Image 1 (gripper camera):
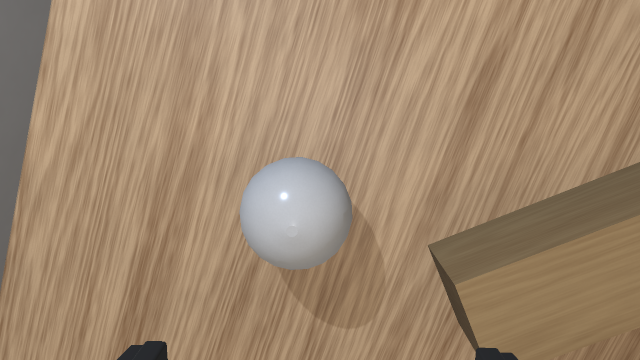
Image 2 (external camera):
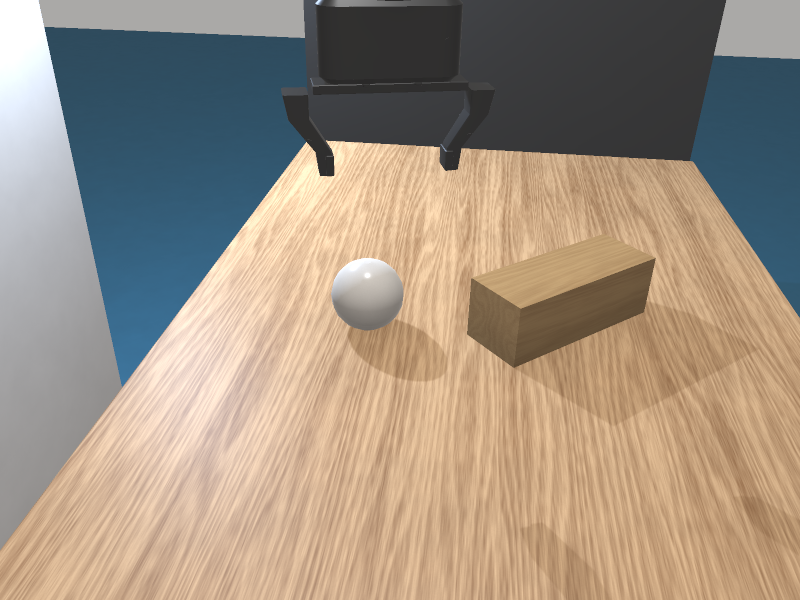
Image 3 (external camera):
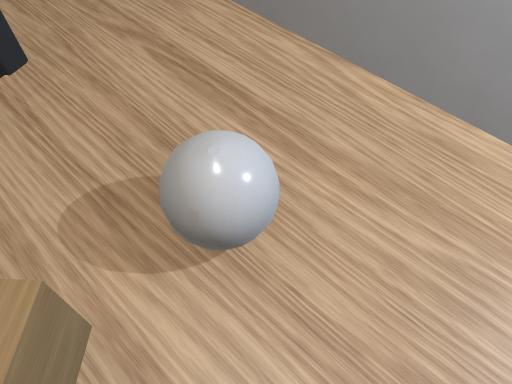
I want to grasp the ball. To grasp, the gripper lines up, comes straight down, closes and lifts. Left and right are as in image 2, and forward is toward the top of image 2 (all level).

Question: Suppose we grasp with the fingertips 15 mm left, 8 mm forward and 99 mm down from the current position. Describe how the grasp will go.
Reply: It's held firmly, and lifts cleanly.
